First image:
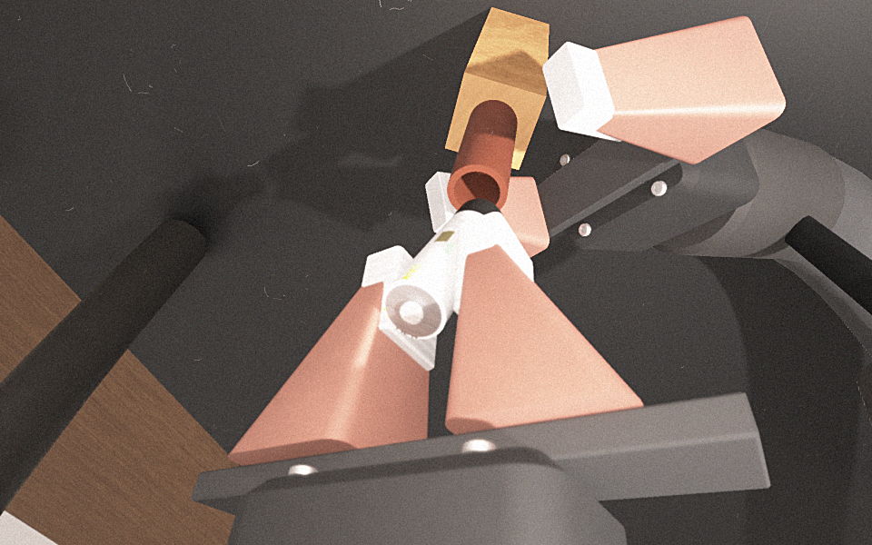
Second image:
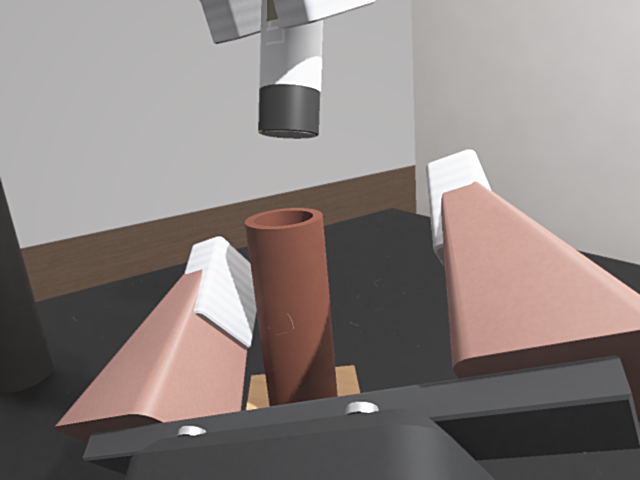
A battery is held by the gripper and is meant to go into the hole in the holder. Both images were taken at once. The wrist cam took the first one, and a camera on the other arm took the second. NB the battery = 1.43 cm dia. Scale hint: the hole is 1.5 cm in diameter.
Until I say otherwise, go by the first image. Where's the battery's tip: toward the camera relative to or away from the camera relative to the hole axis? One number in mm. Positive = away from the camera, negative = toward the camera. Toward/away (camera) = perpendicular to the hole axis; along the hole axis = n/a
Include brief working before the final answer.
The first image: tip at (480, 221), hole at (476, 192)
The second image: tip at (288, 135), hole at (283, 217)
Let g be the gap along the axis, d the offset away from the first image's camera, and s the offset to the right in the first image
s ≈ 3.0 mm
In the first image it looks 7.9 mm out along the axis: 0.51 g + 0.86 d - 0.02 s = 7.9
In the second image it looks 19.2 mm out along the axis: 0.97 g - 0.01 d - 0.25 s = 19.2
Solving: g = 20.5 mm, d = -2.9 mm
=> -2.9
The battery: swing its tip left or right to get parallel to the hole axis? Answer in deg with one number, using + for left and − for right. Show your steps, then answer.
Tip at (480, 221)
50 mm back along its center line: (412, 311)
If it were straight, that would be at (454, 351)
The difference has a component of 48.5 px left
At about 4.76 px/mm, that's 48.5 / 4.76 = 10.2 mm
Its rear end leans asin(10.2 / 50) = 12° that way, so its tip points right
=> 12
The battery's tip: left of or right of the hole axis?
Right
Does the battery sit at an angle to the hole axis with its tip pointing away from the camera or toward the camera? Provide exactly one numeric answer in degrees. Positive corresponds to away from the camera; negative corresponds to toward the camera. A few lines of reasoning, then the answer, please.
Tip at (480, 221)
50 mm back along its center line: (412, 311)
If it were straight, that would be at (454, 351)
The difference has a component of 24.0 px toward the camera
At about 3.26 px/mm, that's 24.0 / 3.26 = 7.4 mm
Its rear end leans asin(7.4 / 50) = 9° that way, so its tip points away from the camera
=> 9
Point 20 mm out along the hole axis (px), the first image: (468, 227)
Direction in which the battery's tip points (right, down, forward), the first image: [0.35, -0.45, 0.82]
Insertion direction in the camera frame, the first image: [0.18, -0.63, 0.76]
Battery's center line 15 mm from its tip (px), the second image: (290, 69)
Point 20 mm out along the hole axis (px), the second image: (274, 137)
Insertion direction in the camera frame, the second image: [0.08, 0.95, 0.30]
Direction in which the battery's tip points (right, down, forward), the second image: [-0.04, 1.00, 0.08]
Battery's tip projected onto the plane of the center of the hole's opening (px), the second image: (296, 219)
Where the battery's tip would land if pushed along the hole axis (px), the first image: (488, 186)
